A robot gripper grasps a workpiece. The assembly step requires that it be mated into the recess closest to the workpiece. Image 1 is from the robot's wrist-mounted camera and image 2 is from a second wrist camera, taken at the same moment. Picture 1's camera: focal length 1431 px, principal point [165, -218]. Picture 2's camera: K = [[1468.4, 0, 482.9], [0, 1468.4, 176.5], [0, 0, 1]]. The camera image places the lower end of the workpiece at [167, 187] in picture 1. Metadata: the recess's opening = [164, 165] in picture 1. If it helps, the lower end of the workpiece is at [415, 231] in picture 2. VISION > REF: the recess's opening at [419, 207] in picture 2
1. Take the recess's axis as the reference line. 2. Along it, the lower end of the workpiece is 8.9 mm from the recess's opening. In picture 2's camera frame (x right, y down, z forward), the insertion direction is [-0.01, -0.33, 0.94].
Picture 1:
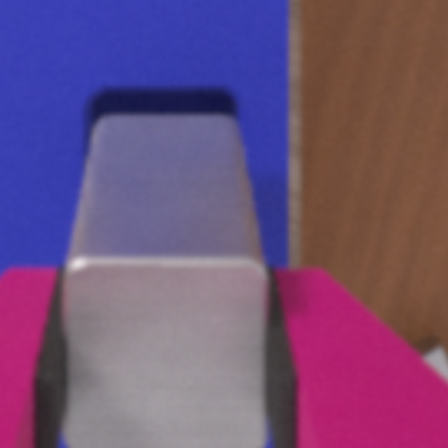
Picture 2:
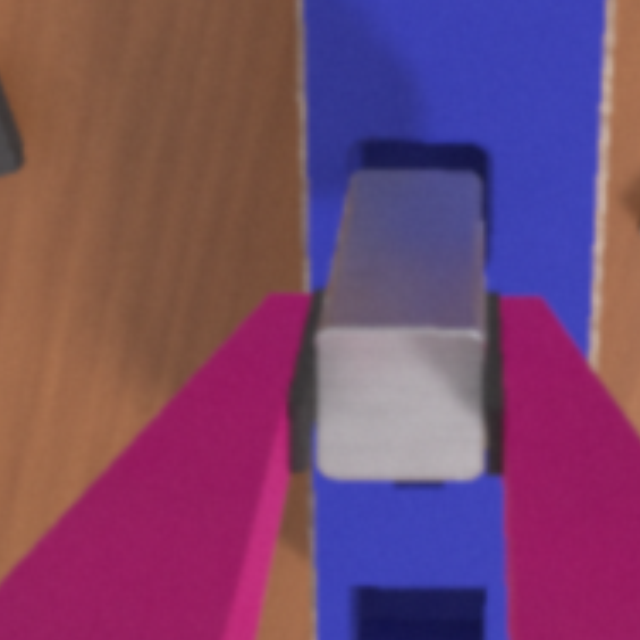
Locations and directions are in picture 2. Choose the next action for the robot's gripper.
It's lined up and straight, so guide it straight in.
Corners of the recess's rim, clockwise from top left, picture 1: [90, 92], [239, 92], [239, 239], [90, 239]
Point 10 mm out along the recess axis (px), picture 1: [164, 190]
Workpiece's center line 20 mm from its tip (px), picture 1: [166, 243]
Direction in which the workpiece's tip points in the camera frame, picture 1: [0.00, -0.02, 1.00]
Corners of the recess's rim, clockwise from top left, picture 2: [351, 143], [488, 145], [485, 270], [353, 268]
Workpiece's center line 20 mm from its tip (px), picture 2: [410, 291]
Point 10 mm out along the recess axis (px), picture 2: [417, 234]
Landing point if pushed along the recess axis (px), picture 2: [417, 207]
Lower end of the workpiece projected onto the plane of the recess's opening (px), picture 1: [167, 165]
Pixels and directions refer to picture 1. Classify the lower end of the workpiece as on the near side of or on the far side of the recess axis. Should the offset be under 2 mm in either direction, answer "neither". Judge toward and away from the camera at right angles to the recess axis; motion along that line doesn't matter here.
neither
